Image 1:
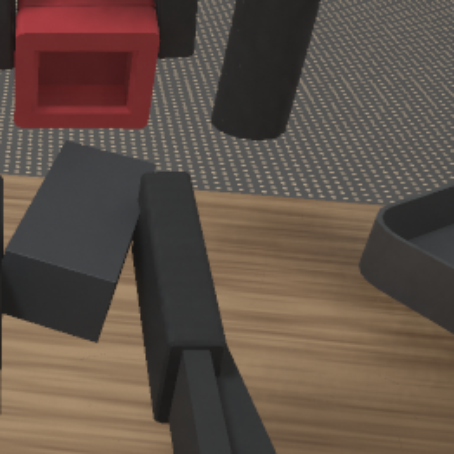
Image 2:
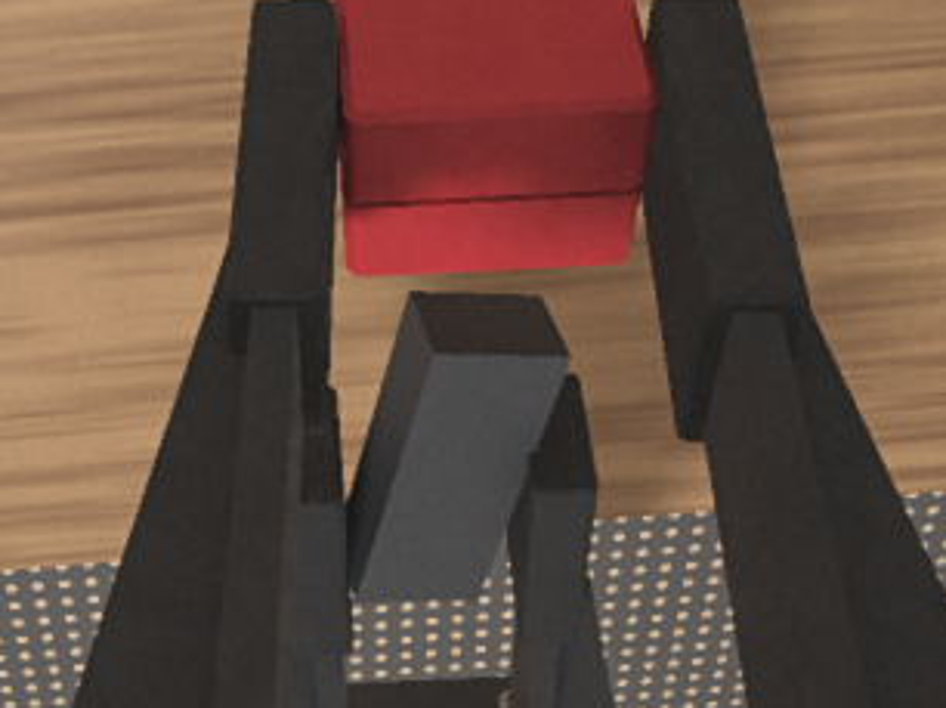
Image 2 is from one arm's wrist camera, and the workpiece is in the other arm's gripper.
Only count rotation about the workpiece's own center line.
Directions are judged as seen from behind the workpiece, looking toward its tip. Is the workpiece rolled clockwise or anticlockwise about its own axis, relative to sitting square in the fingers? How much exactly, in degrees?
10° clockwise

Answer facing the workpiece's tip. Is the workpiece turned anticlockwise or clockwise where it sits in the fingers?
anticlockwise

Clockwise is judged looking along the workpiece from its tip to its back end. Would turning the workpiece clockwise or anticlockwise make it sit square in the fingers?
clockwise

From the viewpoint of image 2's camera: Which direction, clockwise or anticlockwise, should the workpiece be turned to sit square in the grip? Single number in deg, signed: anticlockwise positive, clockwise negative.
-10
